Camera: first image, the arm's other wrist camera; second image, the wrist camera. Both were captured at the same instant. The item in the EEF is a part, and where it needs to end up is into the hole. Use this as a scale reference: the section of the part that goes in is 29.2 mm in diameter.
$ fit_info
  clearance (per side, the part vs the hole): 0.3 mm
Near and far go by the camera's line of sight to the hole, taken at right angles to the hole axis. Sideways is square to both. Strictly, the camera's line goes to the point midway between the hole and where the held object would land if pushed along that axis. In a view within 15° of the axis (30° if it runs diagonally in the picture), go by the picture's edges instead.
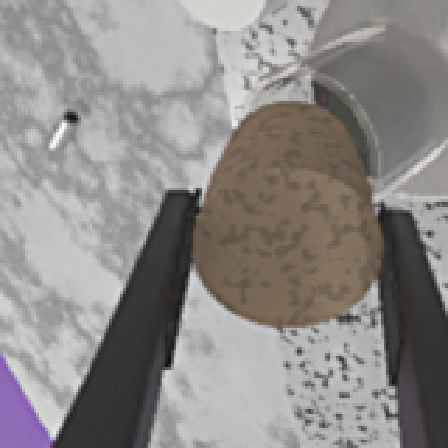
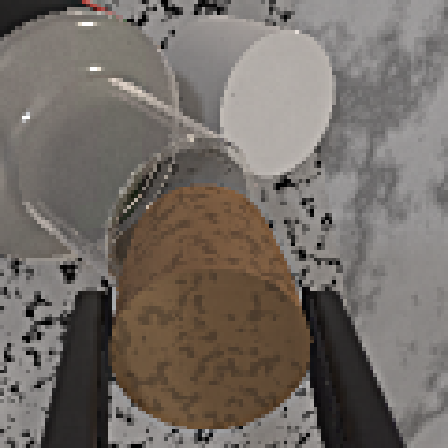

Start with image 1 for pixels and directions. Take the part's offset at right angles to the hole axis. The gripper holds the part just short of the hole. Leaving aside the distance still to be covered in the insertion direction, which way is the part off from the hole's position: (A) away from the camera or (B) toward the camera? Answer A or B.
B
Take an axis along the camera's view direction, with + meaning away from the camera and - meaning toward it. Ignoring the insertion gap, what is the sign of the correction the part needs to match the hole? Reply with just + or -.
+
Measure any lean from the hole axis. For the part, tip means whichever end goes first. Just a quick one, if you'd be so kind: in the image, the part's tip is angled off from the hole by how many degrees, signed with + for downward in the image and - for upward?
-23°
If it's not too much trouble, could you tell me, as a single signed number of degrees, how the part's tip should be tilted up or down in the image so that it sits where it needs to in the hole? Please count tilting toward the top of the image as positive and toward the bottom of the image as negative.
-23°
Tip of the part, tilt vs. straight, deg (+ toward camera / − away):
-25°
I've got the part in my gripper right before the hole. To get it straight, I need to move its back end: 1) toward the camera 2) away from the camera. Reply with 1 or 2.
2
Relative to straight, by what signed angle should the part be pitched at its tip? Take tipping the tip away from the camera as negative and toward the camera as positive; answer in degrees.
+25°
